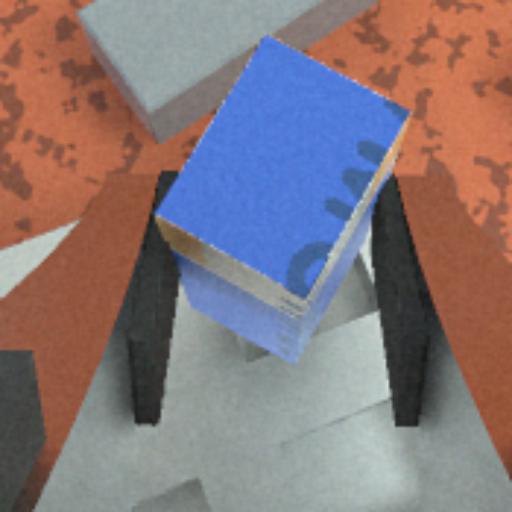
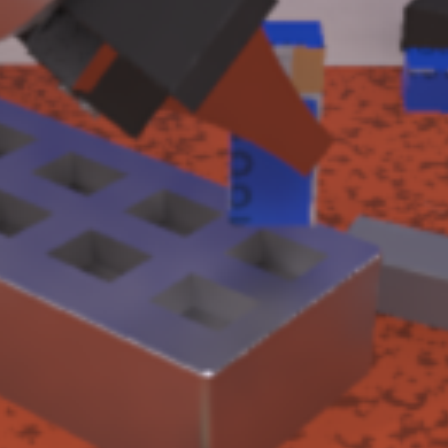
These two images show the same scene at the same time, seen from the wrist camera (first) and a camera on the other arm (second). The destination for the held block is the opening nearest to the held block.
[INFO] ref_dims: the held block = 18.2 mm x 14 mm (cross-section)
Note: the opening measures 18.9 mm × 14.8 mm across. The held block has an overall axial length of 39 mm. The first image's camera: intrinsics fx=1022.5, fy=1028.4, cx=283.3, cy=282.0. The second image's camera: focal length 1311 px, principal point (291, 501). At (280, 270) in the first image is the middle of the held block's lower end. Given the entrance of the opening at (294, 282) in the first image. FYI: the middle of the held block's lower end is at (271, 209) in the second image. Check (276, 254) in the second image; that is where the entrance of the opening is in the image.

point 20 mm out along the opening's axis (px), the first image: (298, 243)
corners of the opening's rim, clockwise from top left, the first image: (205, 257), (339, 205), (384, 308), (247, 363)
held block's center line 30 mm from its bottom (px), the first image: (283, 195)
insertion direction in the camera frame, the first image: [-0.01, 0.21, 0.98]
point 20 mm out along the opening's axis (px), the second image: (280, 171)
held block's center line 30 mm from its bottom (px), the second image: (276, 77)
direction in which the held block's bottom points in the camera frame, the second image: [-0.04, 0.76, 0.65]
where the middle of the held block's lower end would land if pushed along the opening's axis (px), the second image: (269, 251)
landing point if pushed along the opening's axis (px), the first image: (280, 288)

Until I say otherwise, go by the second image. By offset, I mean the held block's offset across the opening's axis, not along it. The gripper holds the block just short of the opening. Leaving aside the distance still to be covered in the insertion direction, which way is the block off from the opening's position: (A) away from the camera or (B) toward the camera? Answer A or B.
A

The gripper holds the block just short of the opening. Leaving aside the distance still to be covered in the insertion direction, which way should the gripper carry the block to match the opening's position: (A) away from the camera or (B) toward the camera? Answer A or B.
B

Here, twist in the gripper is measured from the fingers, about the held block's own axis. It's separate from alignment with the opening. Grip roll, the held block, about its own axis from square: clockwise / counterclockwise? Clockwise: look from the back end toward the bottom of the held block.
clockwise

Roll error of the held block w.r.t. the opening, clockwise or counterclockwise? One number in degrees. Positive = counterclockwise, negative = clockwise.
38
